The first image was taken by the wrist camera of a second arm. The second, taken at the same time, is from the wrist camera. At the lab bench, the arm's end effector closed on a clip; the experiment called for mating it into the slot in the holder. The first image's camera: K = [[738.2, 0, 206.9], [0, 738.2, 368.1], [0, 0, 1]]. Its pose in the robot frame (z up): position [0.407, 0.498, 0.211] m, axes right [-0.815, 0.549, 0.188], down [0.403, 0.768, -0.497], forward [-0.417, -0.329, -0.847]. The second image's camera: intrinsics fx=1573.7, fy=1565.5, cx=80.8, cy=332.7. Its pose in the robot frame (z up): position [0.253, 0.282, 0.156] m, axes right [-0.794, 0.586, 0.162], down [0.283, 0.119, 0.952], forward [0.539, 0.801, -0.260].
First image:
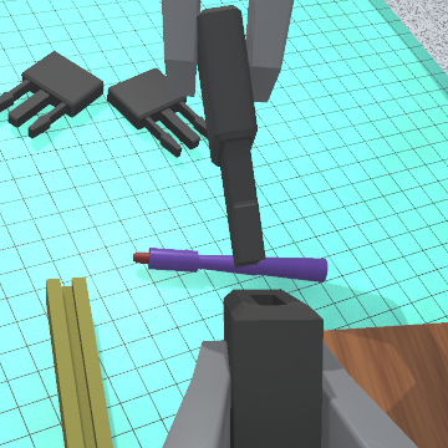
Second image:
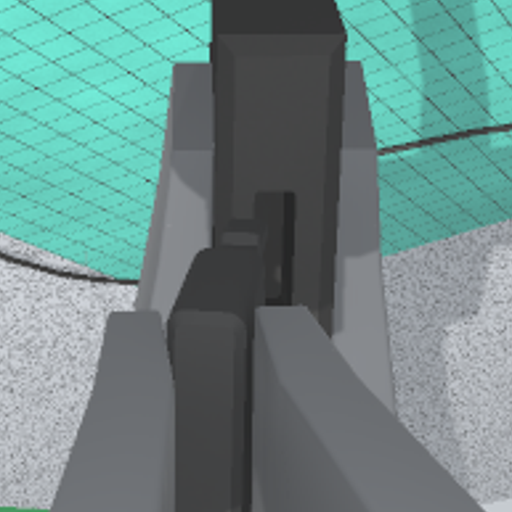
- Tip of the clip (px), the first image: (249, 263)
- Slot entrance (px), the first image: (267, 299)
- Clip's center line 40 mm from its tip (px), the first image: (217, 41)
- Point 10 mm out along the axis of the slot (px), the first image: (267, 245)
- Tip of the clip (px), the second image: (246, 301)
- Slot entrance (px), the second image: (272, 279)
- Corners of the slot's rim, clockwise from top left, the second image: (254, 190), (296, 190), (289, 364), (249, 364)
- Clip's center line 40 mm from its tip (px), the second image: (204, 441)
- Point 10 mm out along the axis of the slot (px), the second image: (276, 314)
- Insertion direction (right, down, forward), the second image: [0.06, -0.43, 0.90]
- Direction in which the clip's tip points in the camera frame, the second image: [0.20, -0.35, 0.91]
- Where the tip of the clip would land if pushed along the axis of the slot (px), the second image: (244, 279)
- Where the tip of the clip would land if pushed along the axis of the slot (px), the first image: (249, 299)
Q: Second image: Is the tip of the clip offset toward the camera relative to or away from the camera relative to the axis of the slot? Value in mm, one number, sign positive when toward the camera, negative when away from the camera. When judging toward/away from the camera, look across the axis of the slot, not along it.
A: 0.5
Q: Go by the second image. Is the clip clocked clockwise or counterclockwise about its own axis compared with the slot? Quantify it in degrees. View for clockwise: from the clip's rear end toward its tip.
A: 0°
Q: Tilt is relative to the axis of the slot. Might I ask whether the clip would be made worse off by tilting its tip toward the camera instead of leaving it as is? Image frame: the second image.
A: No
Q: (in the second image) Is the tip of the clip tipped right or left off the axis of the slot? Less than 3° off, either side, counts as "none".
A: Right
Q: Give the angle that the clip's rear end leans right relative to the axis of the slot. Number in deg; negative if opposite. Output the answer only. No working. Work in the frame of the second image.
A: -7
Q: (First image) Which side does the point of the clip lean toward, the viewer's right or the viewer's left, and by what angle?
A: The viewer's right, 8°
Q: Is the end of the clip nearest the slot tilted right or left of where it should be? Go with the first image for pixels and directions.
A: right
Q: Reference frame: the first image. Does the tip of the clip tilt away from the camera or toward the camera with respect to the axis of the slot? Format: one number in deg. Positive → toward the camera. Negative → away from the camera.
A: 4
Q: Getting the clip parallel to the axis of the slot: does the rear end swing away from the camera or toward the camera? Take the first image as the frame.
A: Toward
